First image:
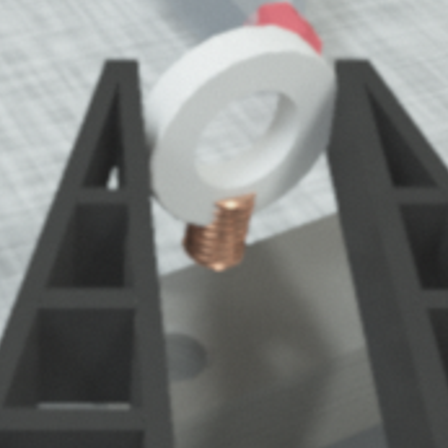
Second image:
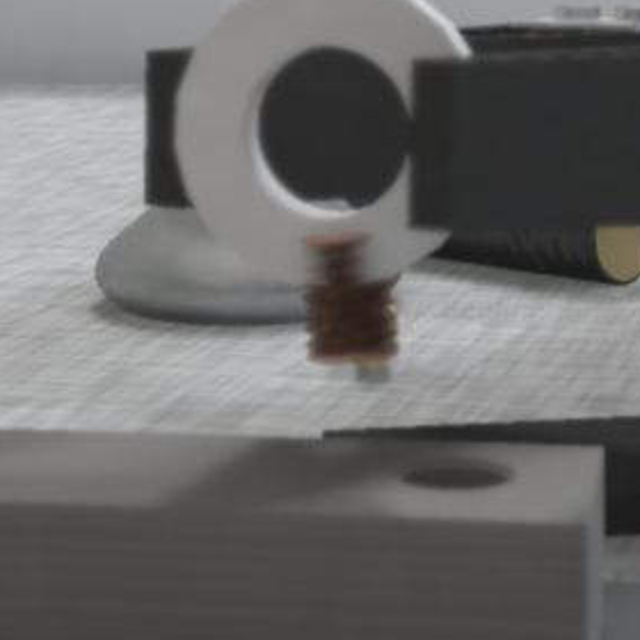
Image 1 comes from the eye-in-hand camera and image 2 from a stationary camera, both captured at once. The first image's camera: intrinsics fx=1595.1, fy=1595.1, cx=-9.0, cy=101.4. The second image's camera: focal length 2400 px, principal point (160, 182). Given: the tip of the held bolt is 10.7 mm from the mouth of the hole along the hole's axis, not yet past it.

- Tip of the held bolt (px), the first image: (212, 249)
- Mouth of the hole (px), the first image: (172, 352)
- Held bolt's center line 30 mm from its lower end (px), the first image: (253, 48)
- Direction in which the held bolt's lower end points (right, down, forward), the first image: [-0.08, 0.81, 0.57]
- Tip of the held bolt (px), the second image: (353, 356)
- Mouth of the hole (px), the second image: (454, 473)
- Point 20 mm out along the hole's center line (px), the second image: (452, 237)
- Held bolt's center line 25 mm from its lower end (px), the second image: (324, 53)
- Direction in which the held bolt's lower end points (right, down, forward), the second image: [0.10, 0.99, 0.06]
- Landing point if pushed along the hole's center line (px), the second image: (355, 482)
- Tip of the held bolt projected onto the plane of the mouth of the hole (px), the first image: (208, 314)

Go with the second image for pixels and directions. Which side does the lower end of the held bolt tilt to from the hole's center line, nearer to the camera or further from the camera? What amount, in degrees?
Nearer, 4°

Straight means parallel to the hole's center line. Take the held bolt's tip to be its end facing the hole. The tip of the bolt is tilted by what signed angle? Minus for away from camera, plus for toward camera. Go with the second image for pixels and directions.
+4°

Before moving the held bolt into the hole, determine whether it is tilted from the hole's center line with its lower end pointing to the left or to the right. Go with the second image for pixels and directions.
Right

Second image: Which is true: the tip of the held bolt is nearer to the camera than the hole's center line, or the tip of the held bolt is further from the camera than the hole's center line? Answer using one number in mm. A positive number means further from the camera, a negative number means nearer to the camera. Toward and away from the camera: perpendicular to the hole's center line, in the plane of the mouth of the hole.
-3

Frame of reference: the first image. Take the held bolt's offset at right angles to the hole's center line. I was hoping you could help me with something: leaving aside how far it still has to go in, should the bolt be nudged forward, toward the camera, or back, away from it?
forward

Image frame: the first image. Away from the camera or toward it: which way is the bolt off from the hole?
away
